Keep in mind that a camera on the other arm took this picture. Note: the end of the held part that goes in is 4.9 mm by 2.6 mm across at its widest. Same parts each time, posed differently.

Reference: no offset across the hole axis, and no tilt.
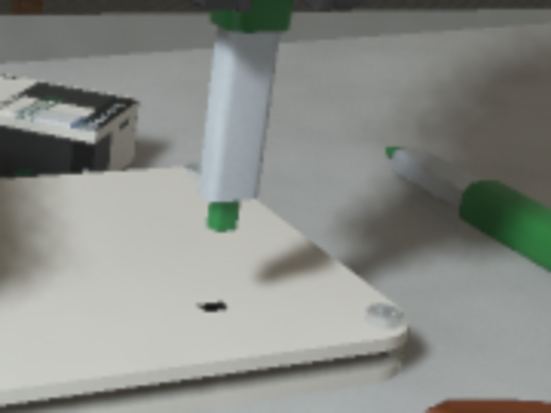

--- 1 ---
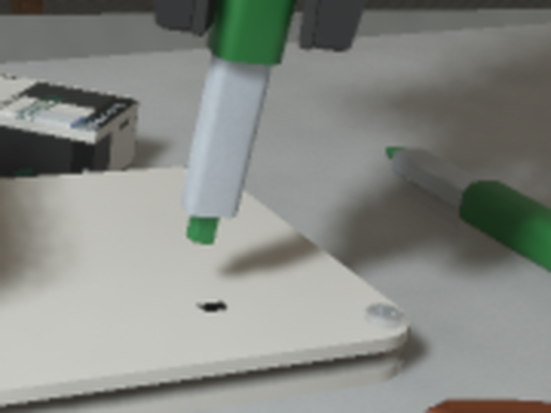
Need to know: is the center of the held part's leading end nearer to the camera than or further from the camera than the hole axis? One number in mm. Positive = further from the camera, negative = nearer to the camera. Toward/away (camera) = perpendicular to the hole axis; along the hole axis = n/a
5.3

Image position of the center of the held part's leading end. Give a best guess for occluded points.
[201, 240]

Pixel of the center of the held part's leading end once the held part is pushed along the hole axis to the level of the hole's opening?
[195, 290]

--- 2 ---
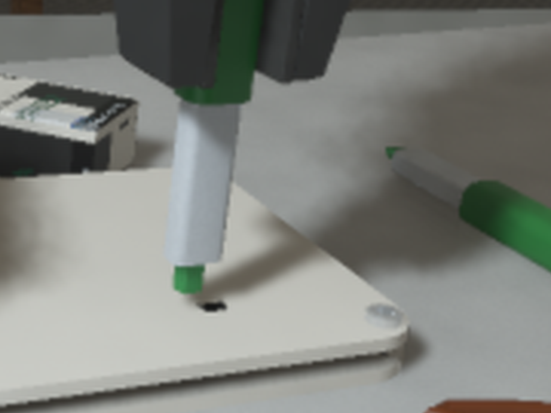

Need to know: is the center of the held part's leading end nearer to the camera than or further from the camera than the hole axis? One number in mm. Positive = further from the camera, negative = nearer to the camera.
-1.0

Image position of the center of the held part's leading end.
[188, 290]

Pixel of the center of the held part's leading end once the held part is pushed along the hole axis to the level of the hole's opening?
[186, 306]

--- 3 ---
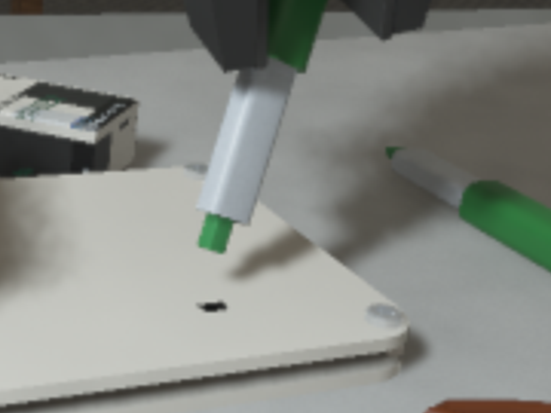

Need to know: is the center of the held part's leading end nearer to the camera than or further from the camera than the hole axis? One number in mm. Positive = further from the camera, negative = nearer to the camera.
5.3

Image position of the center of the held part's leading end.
[212, 250]

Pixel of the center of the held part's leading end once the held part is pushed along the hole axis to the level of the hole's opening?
[207, 292]

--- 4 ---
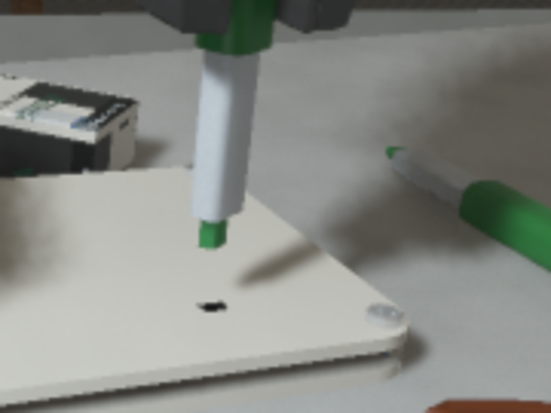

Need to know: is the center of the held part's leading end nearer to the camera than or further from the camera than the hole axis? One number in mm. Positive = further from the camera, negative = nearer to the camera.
1.2

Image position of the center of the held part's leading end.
[213, 244]

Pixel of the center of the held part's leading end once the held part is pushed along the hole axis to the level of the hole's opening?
[205, 303]

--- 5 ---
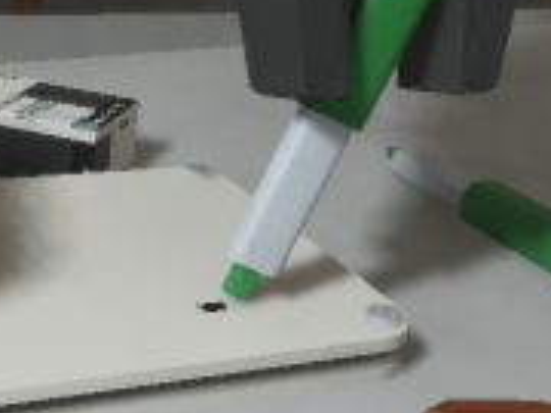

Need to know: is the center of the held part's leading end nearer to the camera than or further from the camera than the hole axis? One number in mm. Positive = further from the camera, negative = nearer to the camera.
2.2

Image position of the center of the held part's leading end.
[235, 296]

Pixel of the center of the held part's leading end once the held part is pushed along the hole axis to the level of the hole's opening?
[234, 304]

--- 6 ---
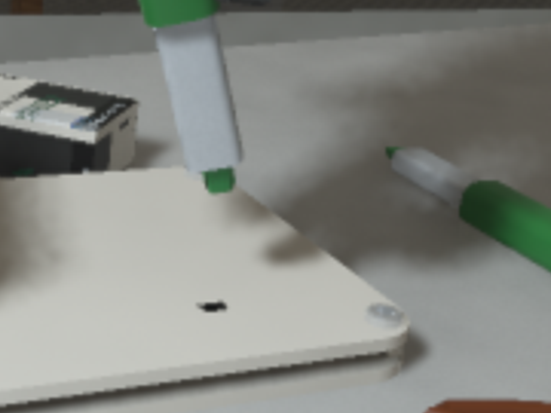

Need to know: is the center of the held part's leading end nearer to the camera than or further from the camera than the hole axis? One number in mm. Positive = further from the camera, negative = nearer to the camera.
3.1

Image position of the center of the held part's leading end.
[221, 188]

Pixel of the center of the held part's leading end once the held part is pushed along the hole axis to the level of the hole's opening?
[207, 298]

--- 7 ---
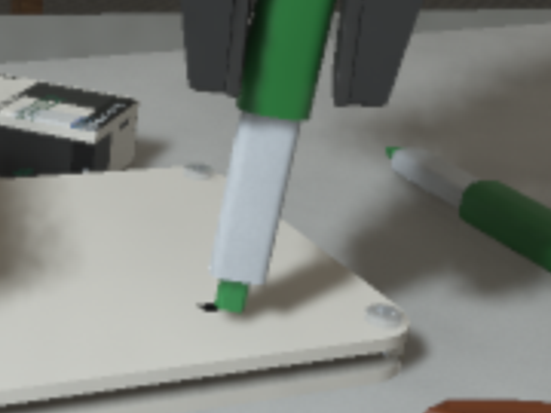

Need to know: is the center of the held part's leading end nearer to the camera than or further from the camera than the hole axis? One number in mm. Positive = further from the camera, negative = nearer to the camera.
-4.7

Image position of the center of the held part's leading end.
[230, 308]

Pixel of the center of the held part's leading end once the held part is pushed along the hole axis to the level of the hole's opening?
[228, 322]
